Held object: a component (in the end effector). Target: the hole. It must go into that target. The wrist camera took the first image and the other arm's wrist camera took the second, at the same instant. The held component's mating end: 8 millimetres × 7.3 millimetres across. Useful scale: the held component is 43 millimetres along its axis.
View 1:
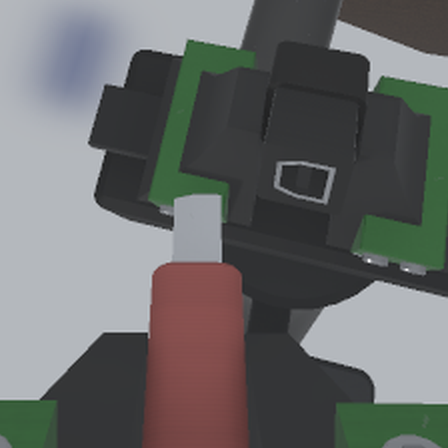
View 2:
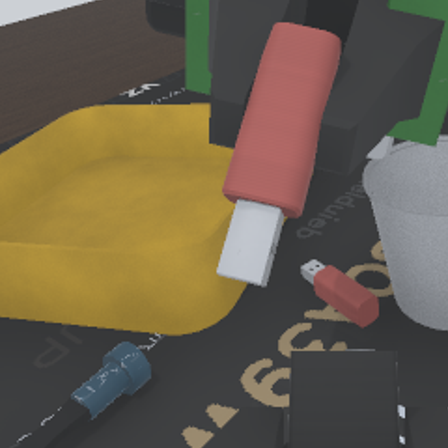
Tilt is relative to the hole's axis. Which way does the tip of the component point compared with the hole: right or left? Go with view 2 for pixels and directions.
Left
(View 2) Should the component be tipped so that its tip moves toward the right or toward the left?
Its tip should move toward the right.
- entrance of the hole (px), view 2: [343, 350]
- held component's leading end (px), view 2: [241, 280]
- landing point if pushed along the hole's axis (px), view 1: [211, 156]
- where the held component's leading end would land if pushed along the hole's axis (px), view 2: [237, 351]
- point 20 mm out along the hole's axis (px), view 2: [342, 217]
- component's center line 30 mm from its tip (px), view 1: [195, 418]
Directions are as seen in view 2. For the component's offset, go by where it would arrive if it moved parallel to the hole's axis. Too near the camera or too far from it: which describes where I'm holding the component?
Too far from it.
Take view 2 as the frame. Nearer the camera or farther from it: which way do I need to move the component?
Nearer the camera.
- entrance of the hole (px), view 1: [303, 180]
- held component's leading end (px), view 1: [197, 207]
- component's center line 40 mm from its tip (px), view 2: [303, 53]
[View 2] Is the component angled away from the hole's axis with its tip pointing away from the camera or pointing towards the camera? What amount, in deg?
away, 3.5°
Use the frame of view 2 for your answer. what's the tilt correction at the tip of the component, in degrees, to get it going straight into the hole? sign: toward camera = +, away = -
+3.5°
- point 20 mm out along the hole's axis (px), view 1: [287, 291]
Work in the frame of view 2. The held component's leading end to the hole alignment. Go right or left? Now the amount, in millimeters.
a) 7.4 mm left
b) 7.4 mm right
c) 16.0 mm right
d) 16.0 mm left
c
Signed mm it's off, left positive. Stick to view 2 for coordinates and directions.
16.0 mm
